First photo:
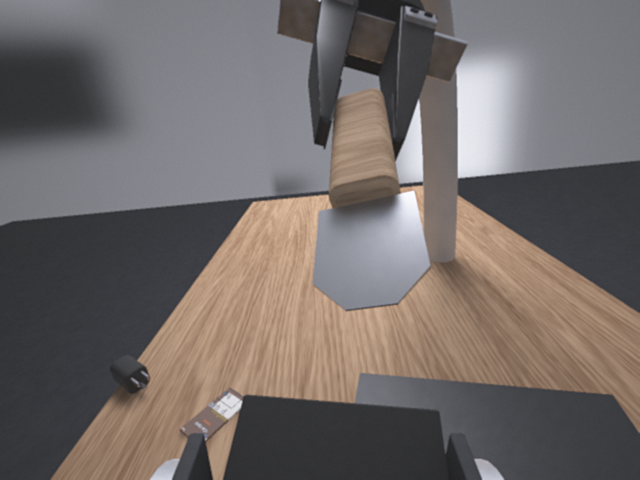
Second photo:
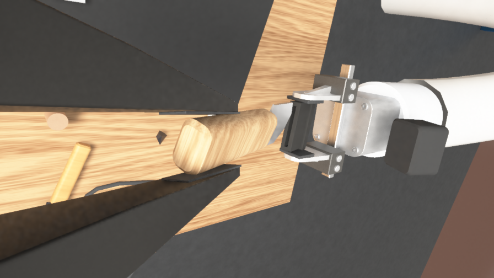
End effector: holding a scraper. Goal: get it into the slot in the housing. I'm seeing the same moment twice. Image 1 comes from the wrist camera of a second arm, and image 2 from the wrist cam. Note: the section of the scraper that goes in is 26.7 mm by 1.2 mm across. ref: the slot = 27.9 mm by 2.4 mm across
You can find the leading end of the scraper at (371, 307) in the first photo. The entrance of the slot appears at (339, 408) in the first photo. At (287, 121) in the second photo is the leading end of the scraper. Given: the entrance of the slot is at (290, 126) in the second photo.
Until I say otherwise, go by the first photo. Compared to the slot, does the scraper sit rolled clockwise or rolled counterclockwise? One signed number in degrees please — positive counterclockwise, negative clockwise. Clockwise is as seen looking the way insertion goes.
-15

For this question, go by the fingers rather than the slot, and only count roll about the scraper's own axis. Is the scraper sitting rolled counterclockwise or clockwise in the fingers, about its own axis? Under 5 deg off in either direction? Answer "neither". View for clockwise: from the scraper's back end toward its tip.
Clockwise

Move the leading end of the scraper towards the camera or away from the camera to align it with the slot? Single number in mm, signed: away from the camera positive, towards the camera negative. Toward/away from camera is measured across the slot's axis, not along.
3.8

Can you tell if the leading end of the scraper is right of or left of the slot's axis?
Right

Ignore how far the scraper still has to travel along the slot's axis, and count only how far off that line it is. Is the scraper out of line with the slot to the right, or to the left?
right

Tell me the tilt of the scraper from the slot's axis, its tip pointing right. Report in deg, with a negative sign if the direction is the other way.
3
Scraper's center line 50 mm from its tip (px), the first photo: (363, 168)
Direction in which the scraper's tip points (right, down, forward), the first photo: [-0.04, 0.71, -0.70]
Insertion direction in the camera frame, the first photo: [-0.09, 0.71, -0.70]
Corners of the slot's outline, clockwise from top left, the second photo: (292, 105), (296, 106), (287, 147), (284, 146)
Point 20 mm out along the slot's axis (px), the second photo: (278, 128)
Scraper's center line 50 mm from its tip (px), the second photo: (247, 132)
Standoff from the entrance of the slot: 18.8 mm
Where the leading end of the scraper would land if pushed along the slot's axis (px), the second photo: (297, 119)
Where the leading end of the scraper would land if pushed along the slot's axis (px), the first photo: (371, 403)

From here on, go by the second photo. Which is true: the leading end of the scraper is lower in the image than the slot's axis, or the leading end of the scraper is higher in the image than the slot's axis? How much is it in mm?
Higher, 3.5 mm

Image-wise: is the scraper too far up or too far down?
Too far up
